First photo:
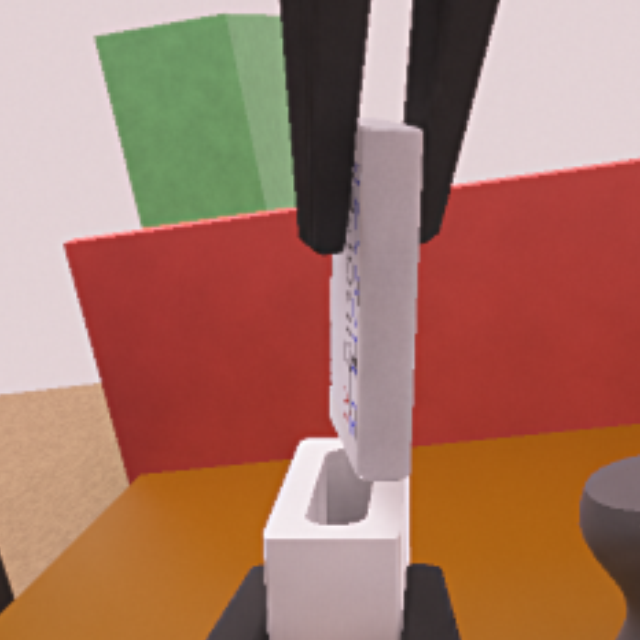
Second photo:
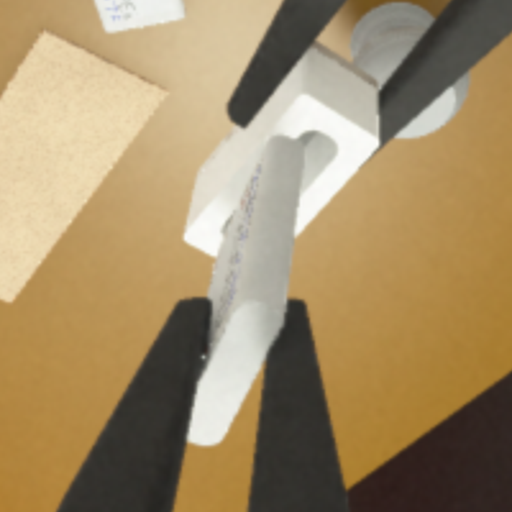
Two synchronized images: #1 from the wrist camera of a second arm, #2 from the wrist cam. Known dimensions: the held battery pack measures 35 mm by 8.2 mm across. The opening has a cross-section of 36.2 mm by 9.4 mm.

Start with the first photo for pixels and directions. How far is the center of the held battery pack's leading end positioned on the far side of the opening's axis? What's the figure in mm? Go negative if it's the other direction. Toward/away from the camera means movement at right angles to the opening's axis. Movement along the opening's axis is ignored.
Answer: 0
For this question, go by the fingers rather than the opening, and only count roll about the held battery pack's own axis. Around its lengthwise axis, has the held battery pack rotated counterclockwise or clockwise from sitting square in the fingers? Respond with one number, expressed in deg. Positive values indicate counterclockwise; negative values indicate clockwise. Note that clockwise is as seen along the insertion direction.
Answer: -22
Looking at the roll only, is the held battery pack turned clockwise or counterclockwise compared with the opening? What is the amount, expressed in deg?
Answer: counterclockwise, 13°
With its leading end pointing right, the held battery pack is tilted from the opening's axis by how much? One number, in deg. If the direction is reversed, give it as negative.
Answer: -3
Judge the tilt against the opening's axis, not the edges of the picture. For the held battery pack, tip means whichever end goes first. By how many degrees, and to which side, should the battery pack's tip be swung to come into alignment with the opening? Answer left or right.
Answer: 3 degrees, right
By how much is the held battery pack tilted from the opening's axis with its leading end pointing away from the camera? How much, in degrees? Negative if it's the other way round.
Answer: 1
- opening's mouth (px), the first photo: (344, 483)
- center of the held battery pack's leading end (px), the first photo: (367, 443)
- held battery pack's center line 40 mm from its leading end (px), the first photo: (373, 190)
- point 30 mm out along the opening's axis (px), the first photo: (339, 300)
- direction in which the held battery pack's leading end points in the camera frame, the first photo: [-0.05, 0.95, 0.32]
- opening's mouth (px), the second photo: (278, 191)
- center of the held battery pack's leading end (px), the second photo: (260, 202)
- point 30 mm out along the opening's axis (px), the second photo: (267, 288)
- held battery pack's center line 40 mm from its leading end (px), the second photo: (235, 337)
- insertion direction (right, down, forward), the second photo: [0.00, -0.59, 0.81]
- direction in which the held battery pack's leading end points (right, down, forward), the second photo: [0.03, -0.56, 0.83]
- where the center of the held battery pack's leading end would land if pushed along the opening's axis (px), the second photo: (263, 183)
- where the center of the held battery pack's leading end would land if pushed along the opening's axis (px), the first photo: (367, 483)
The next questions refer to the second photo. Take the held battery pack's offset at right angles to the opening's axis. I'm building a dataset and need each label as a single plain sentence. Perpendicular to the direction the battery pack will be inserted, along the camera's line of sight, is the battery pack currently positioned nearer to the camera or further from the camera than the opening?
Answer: It is positioned nearer to the camera.
